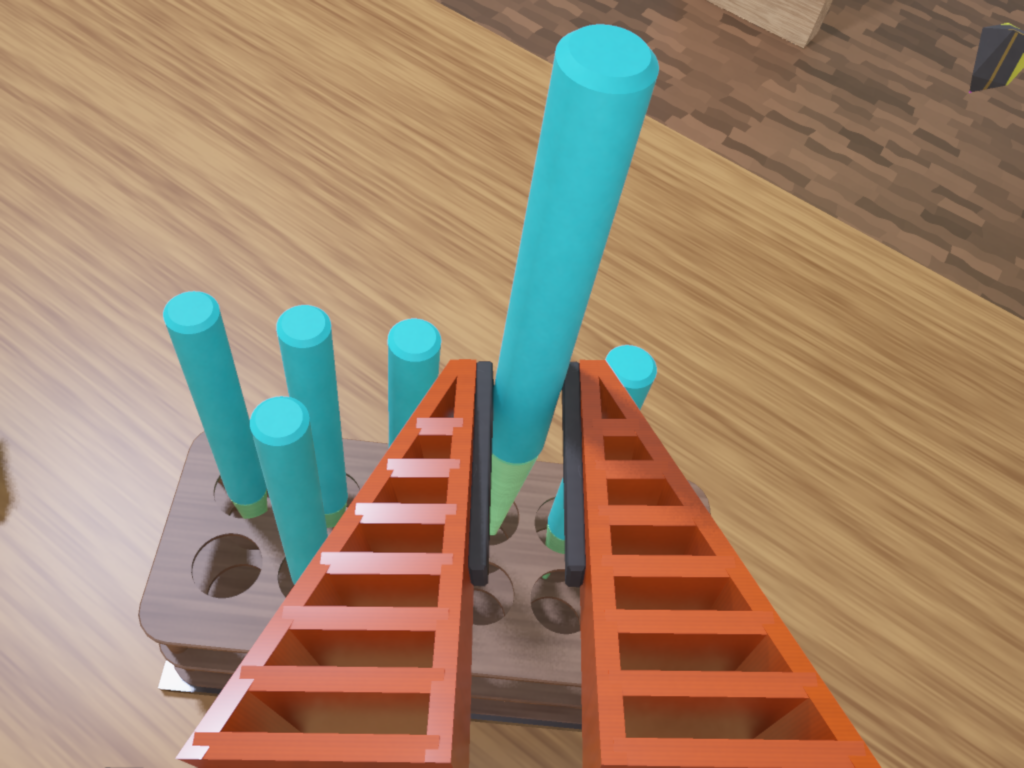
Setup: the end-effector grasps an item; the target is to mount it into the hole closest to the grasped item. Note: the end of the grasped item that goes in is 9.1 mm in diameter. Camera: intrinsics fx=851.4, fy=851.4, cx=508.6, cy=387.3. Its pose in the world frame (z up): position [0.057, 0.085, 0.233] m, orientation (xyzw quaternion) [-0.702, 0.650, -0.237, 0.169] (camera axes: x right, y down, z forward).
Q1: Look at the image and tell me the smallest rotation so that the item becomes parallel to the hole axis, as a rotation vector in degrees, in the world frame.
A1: [0, 0, 0]
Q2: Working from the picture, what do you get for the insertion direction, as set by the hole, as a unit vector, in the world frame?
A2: [0.00, 0.00, -1.00]
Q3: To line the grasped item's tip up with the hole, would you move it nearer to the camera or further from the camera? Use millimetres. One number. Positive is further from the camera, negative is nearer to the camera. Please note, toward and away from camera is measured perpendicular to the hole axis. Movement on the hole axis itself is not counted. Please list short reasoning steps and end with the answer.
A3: Leading end at [492, 530], hole at [480, 592]
Gap along the axis ≈ 41.3 mm
Pushed straight in, it lands at [475, 602]
Its miss has a component of 11.6 px nearer to the camera
Scale that way ≈ 4.15 px/mm
Offset = 11.6 / 4.15 = 2.8 mm
Answer: 2.8
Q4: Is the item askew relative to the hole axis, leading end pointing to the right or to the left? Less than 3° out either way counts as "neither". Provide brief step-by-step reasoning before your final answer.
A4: Leading end at [492, 530]
50 mm back along its center line: [526, 389]
If it were straight, that would be at [526, 389]
The difference has a component of 0.5 px to the right
At about 6.97 px/mm, that's 0.5 / 6.97 = 0.1 mm
Its top leans asin(0.1 / 50) = 0° that way
Answer: neither
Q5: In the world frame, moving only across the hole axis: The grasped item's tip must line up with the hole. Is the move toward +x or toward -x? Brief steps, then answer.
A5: Move to the right ≈ 0.7 mm, along [-0.17, -0.99, 0.00]
Move further from the camera ≈ 2.8 mm, along [0.99, -0.17, 0.00]
x: 0.7 × -0.17 + 2.8 × 0.99 = 2.7 mm
Answer: +x
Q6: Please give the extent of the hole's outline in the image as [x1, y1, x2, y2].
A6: [447, 560, 514, 625]
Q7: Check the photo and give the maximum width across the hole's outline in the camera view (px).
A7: 67 px
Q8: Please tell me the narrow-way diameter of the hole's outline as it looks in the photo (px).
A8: 65 px
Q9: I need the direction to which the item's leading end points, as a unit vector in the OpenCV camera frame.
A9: [-0.12, 0.55, 0.83]
